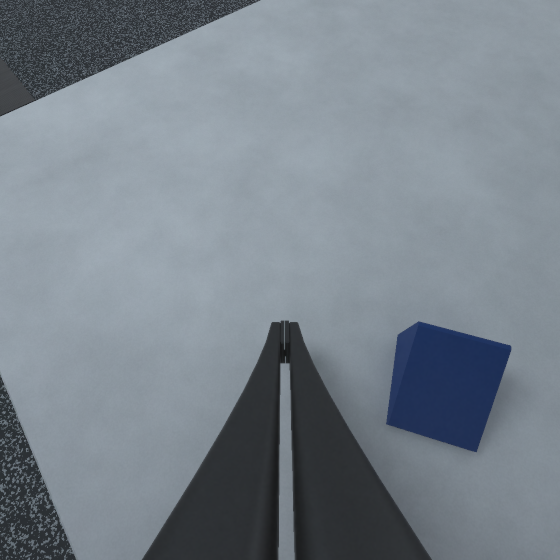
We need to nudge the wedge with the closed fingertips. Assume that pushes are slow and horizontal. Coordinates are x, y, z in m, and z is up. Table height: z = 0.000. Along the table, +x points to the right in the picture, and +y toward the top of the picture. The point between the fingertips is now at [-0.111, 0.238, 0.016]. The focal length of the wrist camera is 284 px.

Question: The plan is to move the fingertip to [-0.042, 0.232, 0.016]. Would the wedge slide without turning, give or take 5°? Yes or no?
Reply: No

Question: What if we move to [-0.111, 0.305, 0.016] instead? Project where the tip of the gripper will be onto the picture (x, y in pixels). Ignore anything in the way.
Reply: [284, 212]
